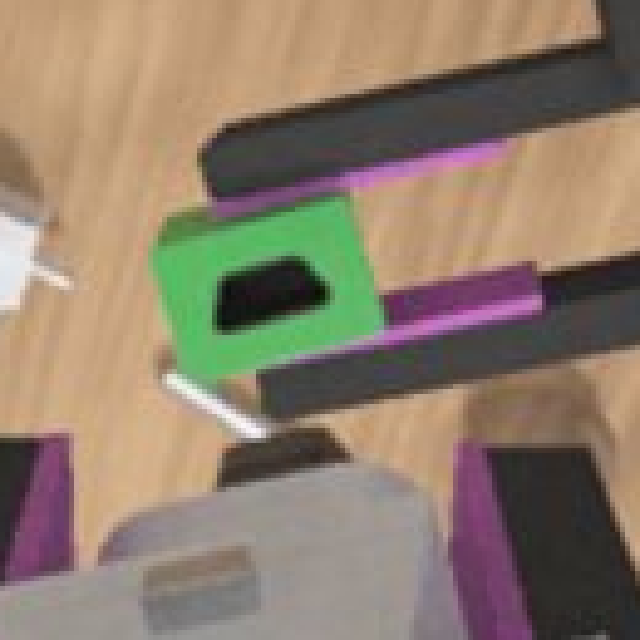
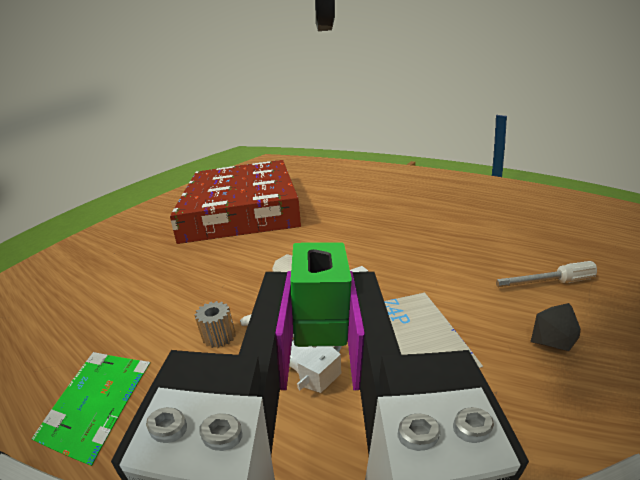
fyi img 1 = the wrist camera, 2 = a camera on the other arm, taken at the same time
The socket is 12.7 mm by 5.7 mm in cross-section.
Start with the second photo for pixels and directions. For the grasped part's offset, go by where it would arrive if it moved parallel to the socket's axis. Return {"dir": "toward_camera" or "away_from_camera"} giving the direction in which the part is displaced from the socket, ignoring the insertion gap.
{"dir": "toward_camera"}
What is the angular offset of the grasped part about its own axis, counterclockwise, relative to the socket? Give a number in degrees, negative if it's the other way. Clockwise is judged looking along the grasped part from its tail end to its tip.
-2
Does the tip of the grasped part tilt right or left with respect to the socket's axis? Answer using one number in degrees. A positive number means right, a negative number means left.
1
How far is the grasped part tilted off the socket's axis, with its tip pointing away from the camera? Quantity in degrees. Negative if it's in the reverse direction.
-2
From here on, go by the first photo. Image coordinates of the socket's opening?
(267, 292)
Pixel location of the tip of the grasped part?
(281, 453)
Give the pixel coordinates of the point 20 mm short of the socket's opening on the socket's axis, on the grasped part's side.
(264, 337)
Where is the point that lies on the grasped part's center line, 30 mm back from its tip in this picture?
(267, 624)
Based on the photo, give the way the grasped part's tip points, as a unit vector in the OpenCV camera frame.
[0.02, -0.24, 0.97]
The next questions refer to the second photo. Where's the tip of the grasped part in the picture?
(325, 28)
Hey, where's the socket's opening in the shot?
(319, 260)
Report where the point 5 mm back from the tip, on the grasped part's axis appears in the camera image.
(324, 8)
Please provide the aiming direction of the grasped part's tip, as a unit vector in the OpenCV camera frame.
[0.02, 0.91, 0.41]
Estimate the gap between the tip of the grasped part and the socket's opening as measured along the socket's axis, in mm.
61.8 mm
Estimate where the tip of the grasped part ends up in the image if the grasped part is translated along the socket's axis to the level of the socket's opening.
(323, 264)
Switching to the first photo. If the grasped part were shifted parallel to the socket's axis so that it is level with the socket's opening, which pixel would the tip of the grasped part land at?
(283, 279)
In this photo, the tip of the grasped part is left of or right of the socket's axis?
right
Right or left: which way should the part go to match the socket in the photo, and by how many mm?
Left, 1.8 mm
